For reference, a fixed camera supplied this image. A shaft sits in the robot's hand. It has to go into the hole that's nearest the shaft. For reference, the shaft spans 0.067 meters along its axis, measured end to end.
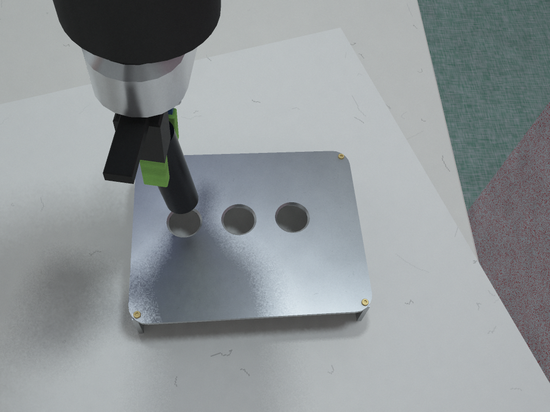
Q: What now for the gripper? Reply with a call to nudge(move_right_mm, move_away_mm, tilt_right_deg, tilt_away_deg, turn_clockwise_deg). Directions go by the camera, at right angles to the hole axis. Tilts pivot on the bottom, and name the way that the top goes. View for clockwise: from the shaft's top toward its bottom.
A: nudge(-1.0, 0.3, 7, -1, 0)

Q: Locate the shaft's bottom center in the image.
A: [182, 199]

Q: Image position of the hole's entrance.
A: [184, 221]

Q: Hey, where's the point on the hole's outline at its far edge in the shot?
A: [182, 208]

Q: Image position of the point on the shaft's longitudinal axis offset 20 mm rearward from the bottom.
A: [175, 182]

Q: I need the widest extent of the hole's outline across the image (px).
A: 32

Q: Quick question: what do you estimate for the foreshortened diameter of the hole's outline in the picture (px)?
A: 27

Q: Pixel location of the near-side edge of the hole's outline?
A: [186, 235]

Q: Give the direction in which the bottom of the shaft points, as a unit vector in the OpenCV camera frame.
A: [0.06, 0.49, 0.87]

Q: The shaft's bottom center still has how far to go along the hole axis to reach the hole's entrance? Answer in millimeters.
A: 28.7 mm

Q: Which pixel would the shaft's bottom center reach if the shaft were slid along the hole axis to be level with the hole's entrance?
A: [186, 221]
